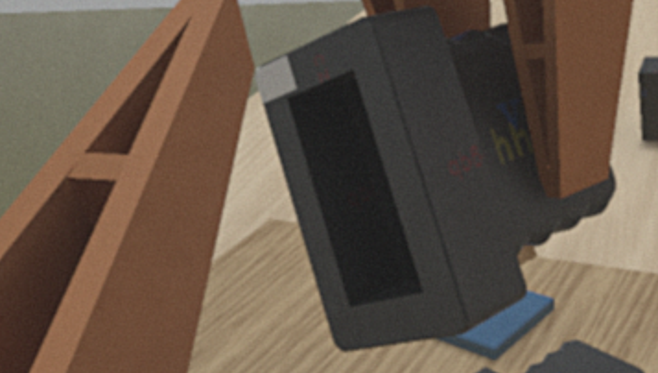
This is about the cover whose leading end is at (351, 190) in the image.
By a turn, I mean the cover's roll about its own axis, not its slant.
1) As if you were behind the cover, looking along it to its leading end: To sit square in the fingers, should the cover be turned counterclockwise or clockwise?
counterclockwise

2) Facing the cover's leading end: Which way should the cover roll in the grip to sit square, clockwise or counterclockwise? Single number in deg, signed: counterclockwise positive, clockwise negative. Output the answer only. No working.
-15.3
